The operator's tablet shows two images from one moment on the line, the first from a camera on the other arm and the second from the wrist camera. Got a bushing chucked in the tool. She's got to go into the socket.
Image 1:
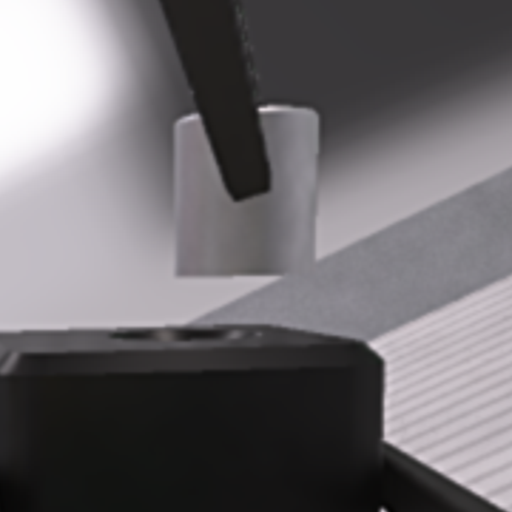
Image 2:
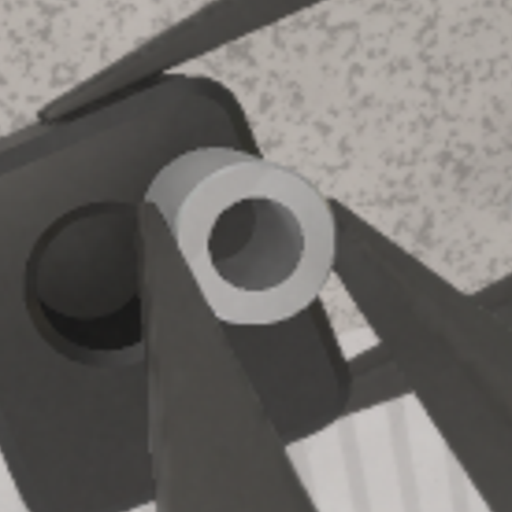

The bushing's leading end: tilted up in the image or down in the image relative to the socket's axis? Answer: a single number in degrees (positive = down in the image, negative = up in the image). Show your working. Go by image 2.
Leading end at (213, 220)
10 mm back along its center line: (233, 231)
If it were straight, that would be at (233, 231)
The difference has a component of 0.0 px down in the image
At about 8.99 px/mm, that's 0.0 / 8.99 = 0.0 mm
Its back end leans asin(0.0 / 10) = 0° that way
Final answer: 0
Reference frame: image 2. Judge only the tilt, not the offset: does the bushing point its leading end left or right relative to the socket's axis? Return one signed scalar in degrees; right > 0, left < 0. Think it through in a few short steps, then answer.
Leading end at (213, 220)
10 mm back along its center line: (233, 231)
If it were straight, that would be at (233, 231)
The difference has a component of 0.0 px right
At about 9.12 px/mm, that's 0.0 / 9.12 = 0.0 mm
Its back end leans asin(0.0 / 10) = 0° that way
Final answer: 0
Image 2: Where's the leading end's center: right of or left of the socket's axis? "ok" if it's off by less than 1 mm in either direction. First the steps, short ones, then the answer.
Leading end at (213, 220), socket at (108, 285)
Gap along the axis ≈ 8.5 mm
Pushed straight in, it lands at (198, 211)
Its miss has a component of 88.8 px right
Scale that way ≈ 8.06 px/mm
Offset = 88.8 / 8.06 = 11.0 mm
Final answer: Right
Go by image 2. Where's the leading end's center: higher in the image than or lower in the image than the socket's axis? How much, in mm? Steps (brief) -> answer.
Leading end at (213, 220), socket at (108, 285)
Gap along the axis ≈ 8.5 mm
Pushed straight in, it lands at (198, 211)
Its miss has a component of 73.6 px up in the image
Scale that way ≈ 7.93 px/mm
Offset = 73.6 / 7.93 = 9.3 mm
Final answer: Higher, 9.3 mm
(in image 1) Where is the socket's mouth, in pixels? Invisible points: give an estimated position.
(182, 334)
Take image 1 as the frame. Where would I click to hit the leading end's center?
(243, 275)
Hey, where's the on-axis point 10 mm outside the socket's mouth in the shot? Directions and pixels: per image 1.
(182, 264)
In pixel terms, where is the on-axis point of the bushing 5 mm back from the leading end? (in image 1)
(243, 235)
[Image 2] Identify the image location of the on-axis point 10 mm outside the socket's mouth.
(120, 300)
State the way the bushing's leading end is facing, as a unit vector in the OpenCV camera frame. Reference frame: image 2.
[0.00, -0.10, 0.99]
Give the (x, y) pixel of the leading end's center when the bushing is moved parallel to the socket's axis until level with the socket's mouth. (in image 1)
(242, 341)
